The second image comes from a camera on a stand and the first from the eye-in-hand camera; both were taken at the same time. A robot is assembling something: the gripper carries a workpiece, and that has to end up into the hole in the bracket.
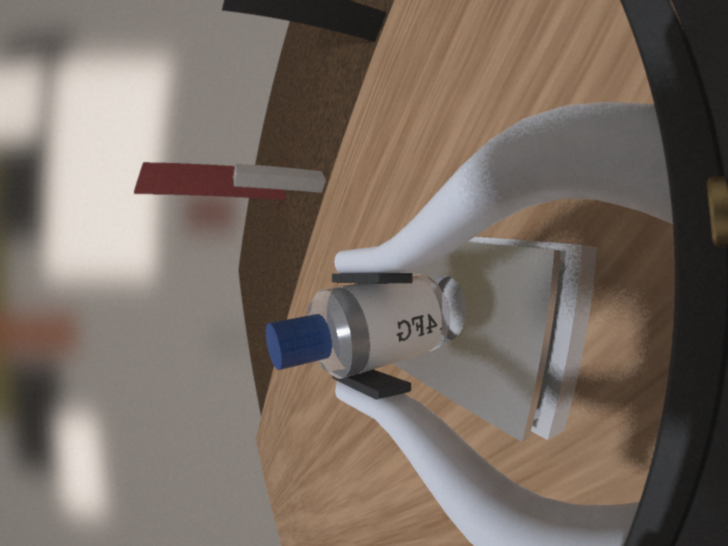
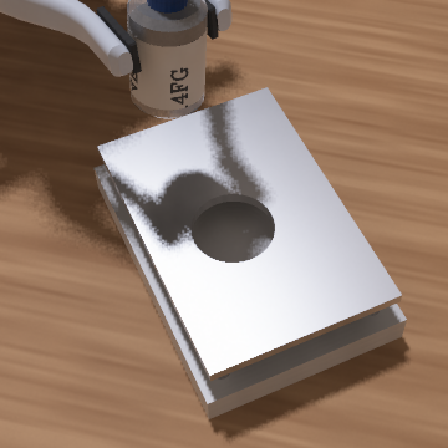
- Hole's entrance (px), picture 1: x=444, y=308
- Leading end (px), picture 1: x=428, y=311
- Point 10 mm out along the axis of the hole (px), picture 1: x=423, y=309
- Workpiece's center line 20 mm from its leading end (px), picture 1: x=367, y=325
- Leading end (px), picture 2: x=167, y=99
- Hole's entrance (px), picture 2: x=232, y=227
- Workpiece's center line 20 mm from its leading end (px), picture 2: x=167, y=41
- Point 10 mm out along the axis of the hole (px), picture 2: x=232, y=208
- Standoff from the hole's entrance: 30.8 mm
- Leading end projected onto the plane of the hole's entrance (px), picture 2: x=175, y=166
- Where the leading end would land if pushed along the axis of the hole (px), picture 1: x=501, y=306

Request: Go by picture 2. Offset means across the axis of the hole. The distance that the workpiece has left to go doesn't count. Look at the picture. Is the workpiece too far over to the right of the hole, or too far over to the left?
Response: left

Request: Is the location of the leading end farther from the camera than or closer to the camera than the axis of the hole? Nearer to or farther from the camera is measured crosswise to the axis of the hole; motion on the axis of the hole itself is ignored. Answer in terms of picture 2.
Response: Farther

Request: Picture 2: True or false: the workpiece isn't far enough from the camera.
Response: False

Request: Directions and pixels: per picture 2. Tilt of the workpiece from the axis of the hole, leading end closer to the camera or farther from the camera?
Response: Closer

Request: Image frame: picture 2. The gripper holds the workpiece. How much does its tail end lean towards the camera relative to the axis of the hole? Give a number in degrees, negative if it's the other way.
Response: -7
